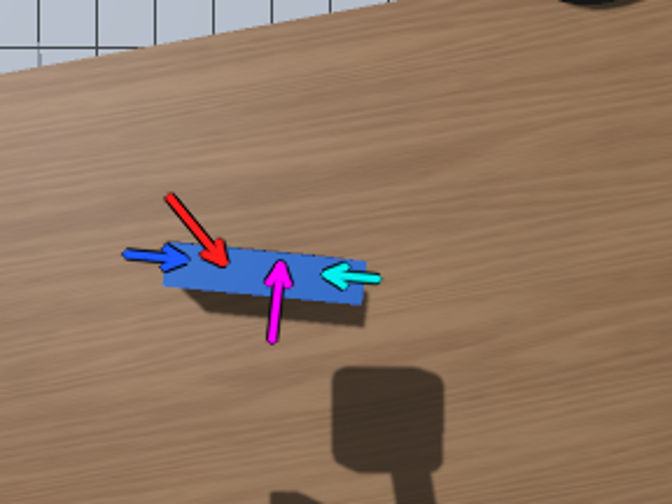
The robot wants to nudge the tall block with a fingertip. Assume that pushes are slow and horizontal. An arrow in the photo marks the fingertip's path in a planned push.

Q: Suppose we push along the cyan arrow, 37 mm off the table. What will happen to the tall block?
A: It slides along with almost no turn.

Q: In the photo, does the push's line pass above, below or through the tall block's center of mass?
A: Through it

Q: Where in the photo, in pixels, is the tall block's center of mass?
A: (251, 268)

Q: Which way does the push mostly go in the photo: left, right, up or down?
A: left
